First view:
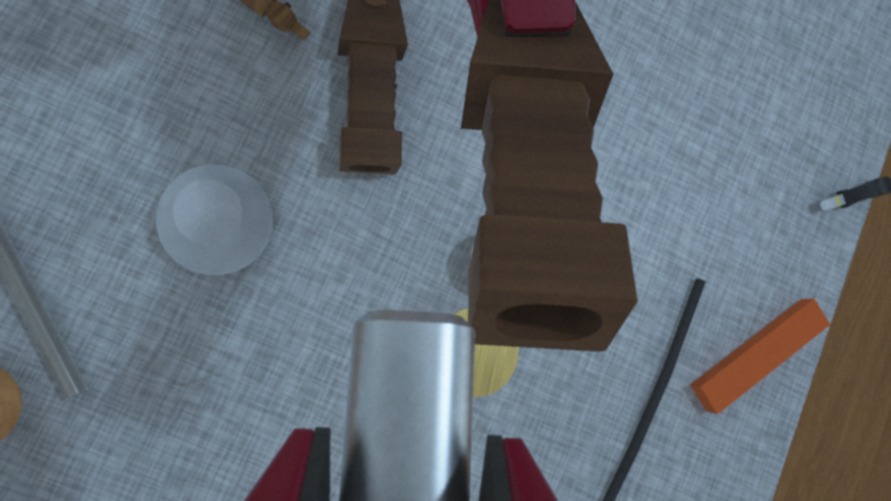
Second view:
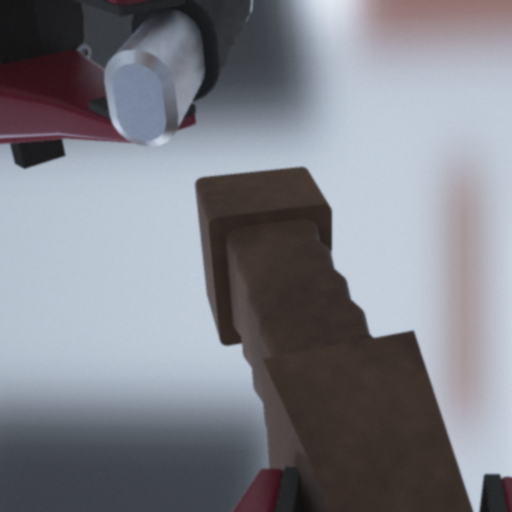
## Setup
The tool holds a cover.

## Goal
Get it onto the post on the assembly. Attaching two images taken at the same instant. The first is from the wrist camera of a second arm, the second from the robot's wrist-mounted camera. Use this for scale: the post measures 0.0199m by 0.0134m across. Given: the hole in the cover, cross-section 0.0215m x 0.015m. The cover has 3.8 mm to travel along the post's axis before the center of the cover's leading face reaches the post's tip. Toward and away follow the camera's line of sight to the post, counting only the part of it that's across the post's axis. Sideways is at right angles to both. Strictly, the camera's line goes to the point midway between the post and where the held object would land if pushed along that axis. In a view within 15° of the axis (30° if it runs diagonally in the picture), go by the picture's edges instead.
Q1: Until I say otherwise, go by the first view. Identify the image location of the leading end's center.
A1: [548, 323]
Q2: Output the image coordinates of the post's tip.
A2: [415, 316]
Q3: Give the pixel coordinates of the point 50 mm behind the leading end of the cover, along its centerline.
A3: [535, 137]
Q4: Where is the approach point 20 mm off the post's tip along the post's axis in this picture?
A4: [421, 201]
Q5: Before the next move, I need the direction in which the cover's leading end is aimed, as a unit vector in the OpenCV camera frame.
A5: [-0.02, 0.83, -0.56]
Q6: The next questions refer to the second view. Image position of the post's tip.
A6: [139, 103]
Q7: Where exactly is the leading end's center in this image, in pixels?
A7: [256, 234]
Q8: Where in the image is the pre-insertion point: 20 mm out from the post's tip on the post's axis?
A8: [111, 144]
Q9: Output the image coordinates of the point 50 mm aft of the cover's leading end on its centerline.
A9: [319, 383]
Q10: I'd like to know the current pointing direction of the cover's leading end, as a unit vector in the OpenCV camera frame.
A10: [-0.37, -0.54, 0.76]
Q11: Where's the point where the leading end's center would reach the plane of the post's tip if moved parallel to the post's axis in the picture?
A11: [258, 225]
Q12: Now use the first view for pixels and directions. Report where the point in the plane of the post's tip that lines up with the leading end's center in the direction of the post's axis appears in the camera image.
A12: [547, 342]
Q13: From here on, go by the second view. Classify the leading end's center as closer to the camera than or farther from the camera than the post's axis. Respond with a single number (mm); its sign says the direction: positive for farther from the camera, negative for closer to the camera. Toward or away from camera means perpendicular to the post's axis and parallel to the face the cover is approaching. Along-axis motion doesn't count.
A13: 15.4
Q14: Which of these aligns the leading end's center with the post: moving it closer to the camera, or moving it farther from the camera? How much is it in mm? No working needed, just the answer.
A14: closer, 15.4 mm
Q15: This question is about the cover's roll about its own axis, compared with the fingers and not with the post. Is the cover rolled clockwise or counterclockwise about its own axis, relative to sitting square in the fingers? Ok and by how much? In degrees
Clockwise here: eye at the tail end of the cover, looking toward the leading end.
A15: 0°
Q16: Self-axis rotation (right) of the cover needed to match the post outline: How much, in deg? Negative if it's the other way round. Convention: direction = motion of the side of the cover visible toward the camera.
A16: 0
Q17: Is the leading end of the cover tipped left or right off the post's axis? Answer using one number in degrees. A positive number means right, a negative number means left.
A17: -17
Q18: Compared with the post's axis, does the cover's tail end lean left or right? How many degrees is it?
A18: right, 17°
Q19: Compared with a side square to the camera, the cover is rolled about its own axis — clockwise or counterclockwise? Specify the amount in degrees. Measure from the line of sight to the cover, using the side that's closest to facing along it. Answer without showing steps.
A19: clockwise, 16°
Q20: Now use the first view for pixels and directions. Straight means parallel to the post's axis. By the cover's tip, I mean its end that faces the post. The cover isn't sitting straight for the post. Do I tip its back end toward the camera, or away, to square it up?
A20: Toward
